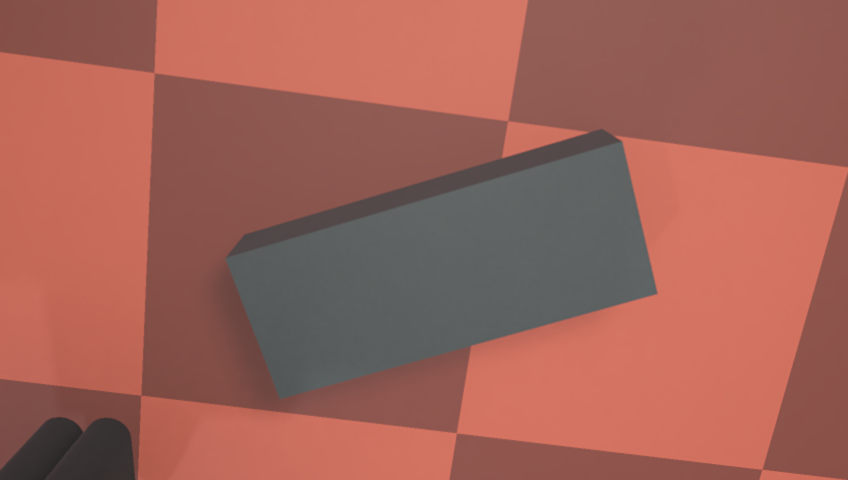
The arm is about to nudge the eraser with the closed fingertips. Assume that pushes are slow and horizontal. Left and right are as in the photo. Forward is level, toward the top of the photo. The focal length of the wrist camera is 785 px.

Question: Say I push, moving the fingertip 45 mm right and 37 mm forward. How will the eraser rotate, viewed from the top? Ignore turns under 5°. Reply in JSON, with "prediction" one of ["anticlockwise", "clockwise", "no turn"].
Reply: {"prediction": "clockwise"}

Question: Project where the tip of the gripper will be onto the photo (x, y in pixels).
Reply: [368, 258]

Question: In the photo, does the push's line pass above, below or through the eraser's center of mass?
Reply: Above it
